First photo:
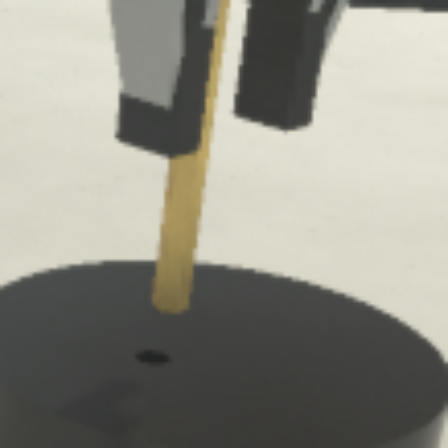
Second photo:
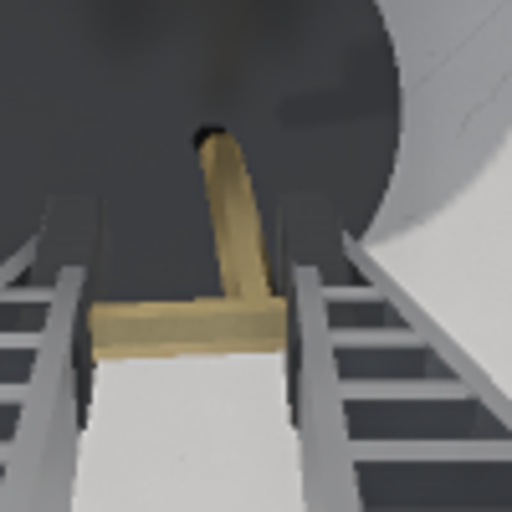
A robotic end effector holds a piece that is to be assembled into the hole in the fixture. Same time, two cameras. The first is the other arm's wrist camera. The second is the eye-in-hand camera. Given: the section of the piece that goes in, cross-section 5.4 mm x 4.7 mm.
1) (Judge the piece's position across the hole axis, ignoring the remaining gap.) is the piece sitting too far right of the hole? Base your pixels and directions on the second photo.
yes
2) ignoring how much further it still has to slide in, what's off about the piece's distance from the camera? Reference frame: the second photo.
it's too close
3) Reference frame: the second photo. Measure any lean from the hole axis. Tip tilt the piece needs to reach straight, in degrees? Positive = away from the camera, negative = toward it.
-3.2°
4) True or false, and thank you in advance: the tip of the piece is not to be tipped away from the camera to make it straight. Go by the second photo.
True
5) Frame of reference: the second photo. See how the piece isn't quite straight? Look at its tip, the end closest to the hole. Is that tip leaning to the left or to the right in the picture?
Left
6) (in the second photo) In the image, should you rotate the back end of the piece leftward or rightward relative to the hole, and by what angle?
Leftward, 4.3°
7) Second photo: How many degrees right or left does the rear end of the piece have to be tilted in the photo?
4.3° left.
